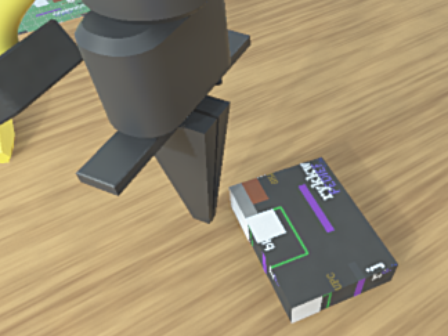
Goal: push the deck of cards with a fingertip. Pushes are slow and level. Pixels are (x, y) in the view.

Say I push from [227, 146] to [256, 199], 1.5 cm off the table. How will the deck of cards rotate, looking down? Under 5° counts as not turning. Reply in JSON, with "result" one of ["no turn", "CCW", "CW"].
{"result": "CCW"}
